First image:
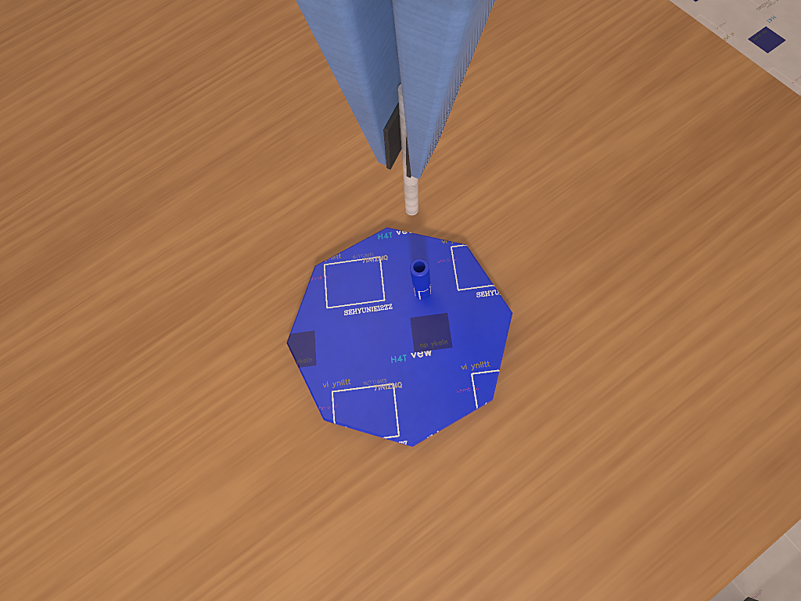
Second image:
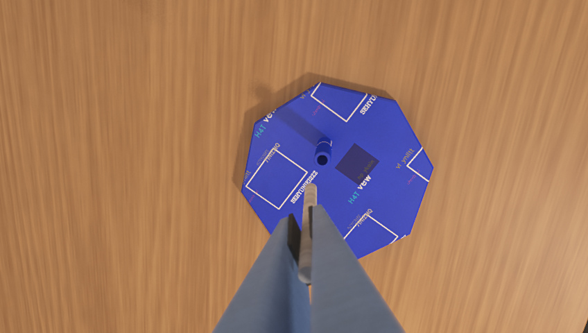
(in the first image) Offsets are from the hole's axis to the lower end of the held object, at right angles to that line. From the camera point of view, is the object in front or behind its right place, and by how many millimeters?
Behind, 3.1 mm
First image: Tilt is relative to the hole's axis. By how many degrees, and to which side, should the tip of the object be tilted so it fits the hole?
3° to the right
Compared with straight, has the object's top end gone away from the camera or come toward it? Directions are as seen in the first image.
Toward
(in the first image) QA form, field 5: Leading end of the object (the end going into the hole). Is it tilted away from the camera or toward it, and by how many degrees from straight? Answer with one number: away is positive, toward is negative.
2°
